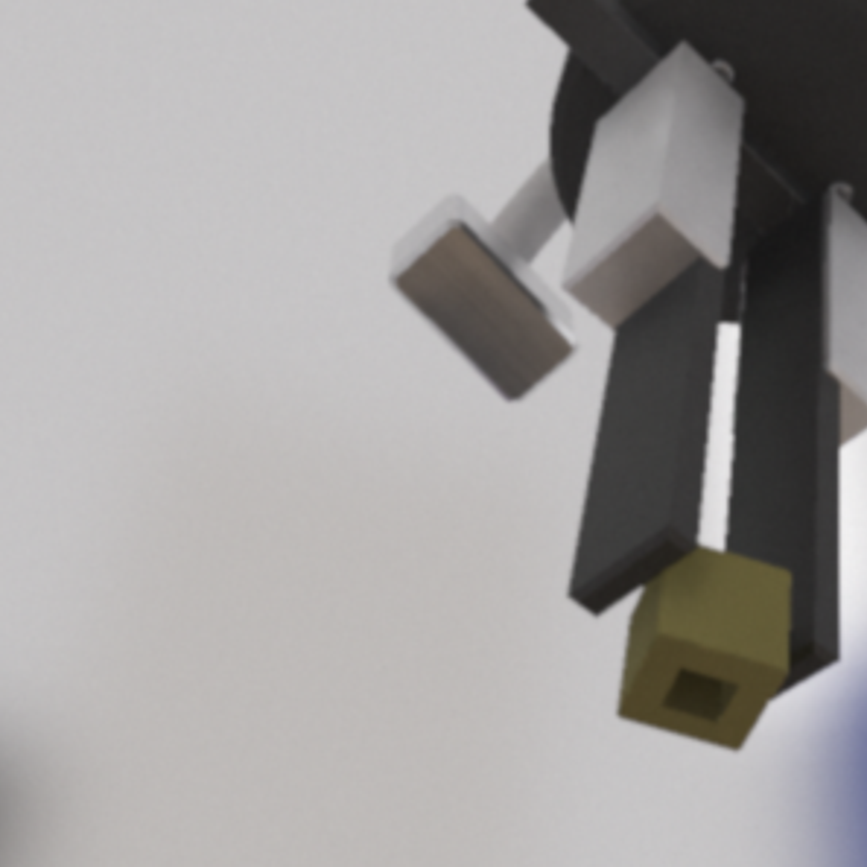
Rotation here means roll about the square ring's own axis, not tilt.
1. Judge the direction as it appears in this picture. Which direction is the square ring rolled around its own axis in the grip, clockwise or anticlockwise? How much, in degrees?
anticlockwise, 25.5°
